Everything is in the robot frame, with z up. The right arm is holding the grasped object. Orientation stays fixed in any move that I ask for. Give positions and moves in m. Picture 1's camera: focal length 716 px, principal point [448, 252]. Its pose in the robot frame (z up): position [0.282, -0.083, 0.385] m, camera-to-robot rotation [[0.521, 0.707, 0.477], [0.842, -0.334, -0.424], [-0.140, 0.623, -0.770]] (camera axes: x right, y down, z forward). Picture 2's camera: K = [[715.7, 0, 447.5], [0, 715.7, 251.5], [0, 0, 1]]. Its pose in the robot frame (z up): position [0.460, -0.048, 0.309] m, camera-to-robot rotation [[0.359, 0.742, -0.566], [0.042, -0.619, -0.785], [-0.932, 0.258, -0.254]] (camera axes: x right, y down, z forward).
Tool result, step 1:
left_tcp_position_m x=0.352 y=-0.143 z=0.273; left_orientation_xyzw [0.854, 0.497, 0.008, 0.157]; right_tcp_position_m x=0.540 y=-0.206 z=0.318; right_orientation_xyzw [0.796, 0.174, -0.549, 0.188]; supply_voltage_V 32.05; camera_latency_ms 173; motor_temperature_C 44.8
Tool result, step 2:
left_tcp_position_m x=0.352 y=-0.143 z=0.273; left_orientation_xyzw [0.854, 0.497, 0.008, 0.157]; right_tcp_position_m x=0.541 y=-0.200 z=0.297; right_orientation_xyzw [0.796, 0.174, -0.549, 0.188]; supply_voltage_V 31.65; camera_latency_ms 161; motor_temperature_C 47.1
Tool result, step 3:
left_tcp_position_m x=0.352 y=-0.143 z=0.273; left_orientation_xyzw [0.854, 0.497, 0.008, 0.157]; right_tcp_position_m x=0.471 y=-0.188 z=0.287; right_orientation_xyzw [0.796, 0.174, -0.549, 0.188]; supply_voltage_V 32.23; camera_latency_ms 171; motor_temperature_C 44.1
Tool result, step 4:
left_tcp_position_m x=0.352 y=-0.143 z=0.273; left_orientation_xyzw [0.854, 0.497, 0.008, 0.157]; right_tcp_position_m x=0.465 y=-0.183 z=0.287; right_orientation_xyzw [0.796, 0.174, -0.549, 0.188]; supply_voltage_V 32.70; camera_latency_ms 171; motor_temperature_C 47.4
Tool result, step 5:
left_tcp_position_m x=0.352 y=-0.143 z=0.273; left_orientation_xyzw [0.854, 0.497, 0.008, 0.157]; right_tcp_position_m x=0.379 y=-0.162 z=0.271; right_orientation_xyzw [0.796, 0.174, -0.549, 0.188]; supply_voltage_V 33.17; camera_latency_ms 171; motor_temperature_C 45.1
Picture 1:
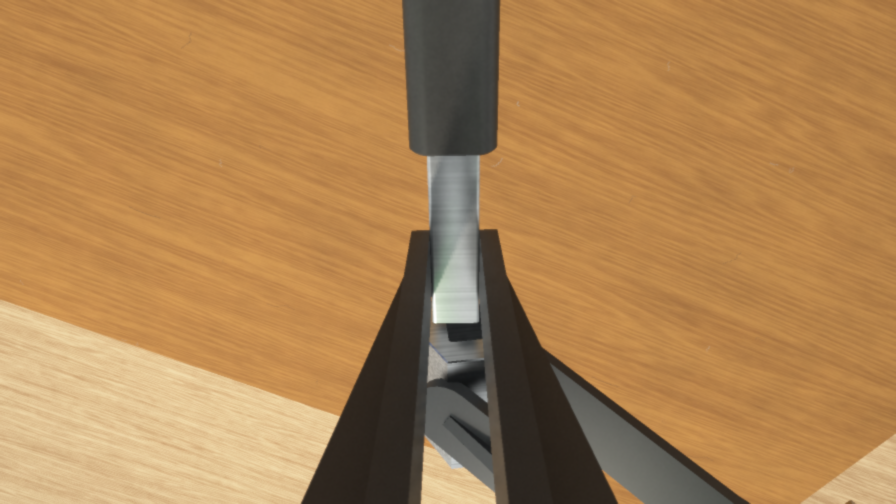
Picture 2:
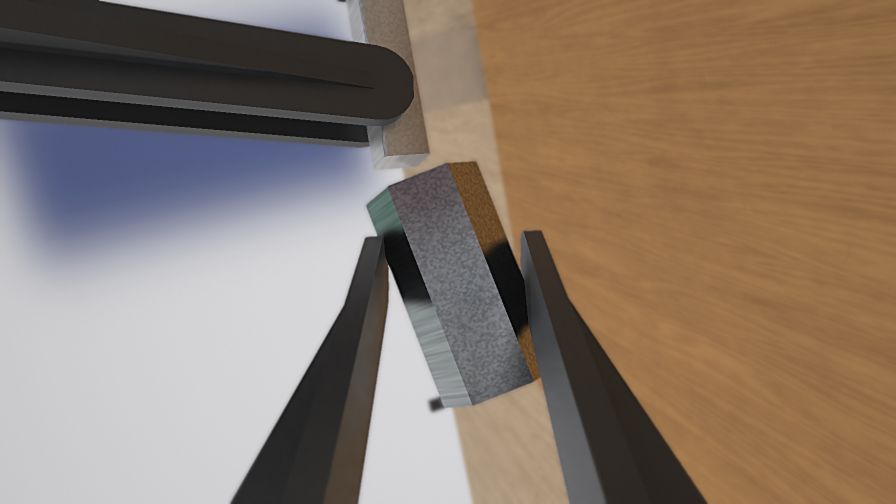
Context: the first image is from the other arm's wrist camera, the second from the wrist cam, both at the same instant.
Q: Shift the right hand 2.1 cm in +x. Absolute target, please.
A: x=0.400 y=-0.162 z=0.271

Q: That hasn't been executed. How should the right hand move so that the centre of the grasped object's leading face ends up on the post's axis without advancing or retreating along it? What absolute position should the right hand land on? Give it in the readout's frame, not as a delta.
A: x=0.377 y=-0.164 z=0.274

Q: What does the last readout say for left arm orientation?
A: [0.854, 0.497, 0.008, 0.157]
